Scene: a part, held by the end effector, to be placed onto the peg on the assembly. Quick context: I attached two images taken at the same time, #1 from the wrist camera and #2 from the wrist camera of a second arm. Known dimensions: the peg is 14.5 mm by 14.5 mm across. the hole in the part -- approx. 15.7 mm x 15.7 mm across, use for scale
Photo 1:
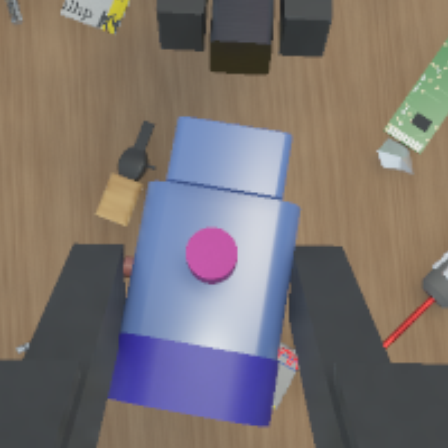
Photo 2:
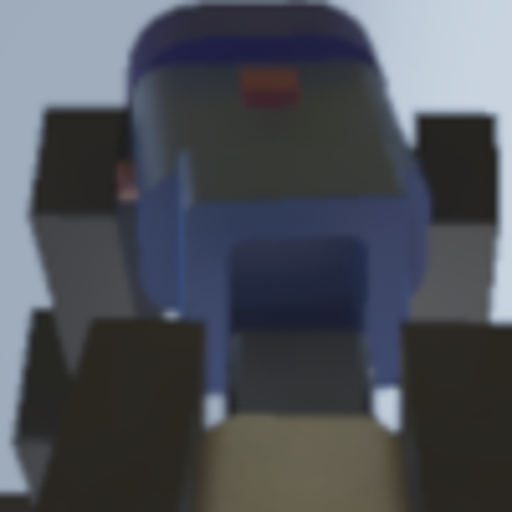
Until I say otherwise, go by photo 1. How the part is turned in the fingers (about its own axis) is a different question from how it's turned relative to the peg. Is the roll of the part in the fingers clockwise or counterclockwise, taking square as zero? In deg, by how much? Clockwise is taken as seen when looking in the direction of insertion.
counterclockwise, 1 degree
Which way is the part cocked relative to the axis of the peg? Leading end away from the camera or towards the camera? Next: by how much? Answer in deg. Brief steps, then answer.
If it were straight, the part would be seen about 65° from end-on
It's seen about 74° from end-on
Its rear end leans 74 - 65 = 9° away from the camera, so its leading end points towards the camera
=> towards, 9 degrees
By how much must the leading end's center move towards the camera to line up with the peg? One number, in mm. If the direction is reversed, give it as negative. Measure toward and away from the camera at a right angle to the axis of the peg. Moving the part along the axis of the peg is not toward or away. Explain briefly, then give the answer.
Photo 1: leading end at (234, 140), peg at (239, 58)
Photo 2: leading end at (298, 299), peg at (298, 396)
Let g be the gap along the axis, d the offset away from photo 1's camera, and s the offset to the right in photo 1
s ≈ 0.1 mm
In photo 1 it looks 18.6 mm out along the axis: 0.86 g + 0.51 d = 18.6
In photo 2 it looks 10.9 mm out along the axis: 0.39 g + 0.92 d - 0.02 s = 10.9
Solving: g = 19.5 mm, d = 3.6 mm
=> +3.6
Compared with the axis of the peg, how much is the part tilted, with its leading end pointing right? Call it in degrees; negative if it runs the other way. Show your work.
Leading end at (234, 140)
50 mm back along its center line: (196, 357)
If it were straight, that would be at (220, 357)
The difference has a component of 23.9 px left
At about 4.68 px/mm, that's 23.9 / 4.68 = 5.1 mm
Its rear end leans asin(5.1 / 50) = 6° that way, so its leading end points right
=> +6
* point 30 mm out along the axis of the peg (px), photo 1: (231, 176)
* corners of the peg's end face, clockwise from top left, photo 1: (209, 40), (272, 44), (268, 75), (208, 72)
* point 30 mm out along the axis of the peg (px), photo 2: (297, 295)
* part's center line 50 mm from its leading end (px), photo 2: (259, 121)
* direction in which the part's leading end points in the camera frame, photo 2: [0.09, 0.44, -0.89]
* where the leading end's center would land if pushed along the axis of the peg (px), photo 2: (299, 366)
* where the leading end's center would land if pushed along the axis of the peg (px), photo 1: (239, 66)
